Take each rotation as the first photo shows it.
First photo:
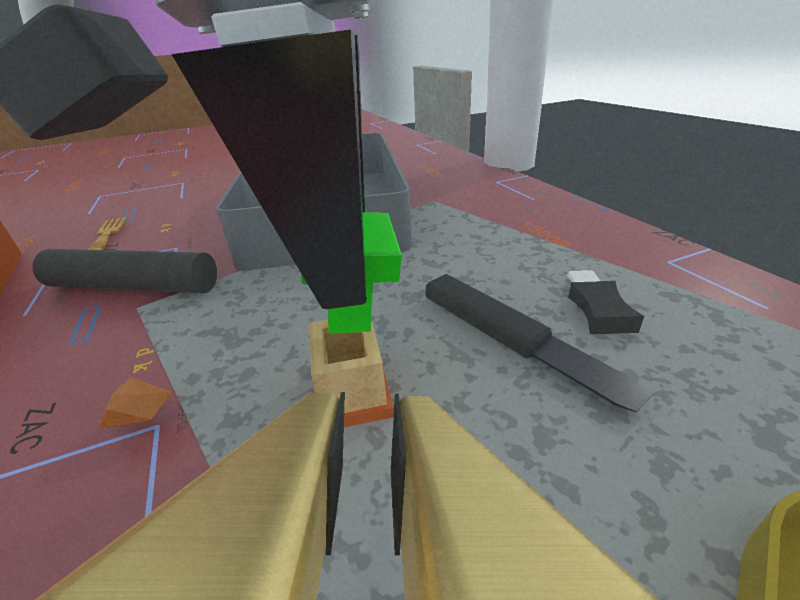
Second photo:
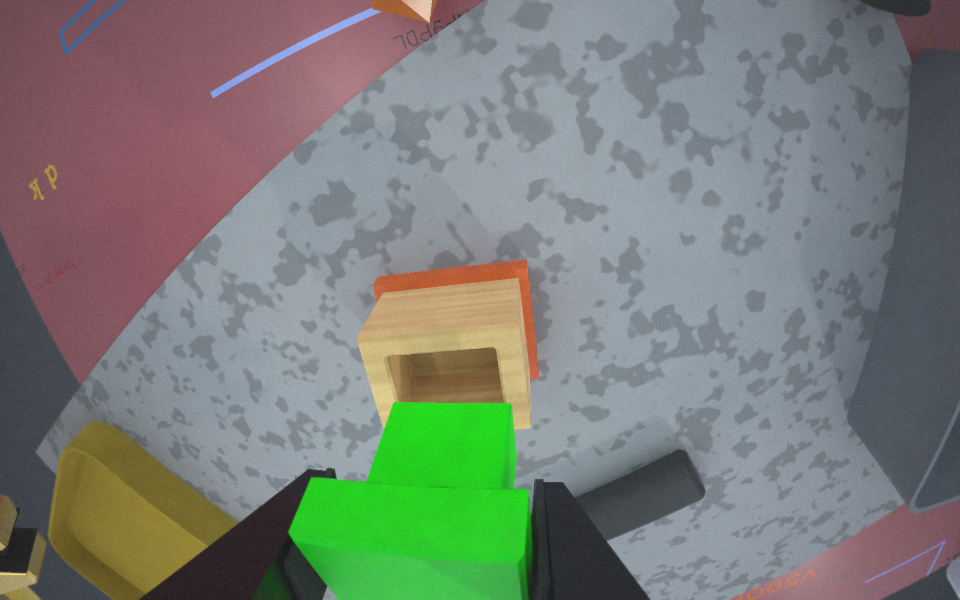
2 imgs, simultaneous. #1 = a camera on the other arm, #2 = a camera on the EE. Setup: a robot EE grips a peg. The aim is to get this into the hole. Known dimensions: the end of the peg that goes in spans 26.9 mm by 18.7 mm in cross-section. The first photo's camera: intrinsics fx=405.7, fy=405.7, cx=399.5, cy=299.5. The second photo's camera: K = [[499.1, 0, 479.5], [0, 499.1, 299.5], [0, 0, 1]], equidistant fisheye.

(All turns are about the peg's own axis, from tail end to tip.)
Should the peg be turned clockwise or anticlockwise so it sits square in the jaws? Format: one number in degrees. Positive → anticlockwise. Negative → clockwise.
-5
